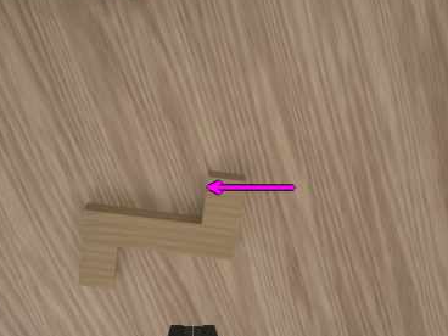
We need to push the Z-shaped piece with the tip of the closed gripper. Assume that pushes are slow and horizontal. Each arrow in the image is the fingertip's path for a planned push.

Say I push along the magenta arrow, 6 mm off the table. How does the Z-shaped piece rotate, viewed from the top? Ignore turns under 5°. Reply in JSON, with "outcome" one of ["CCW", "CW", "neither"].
{"outcome": "CCW"}
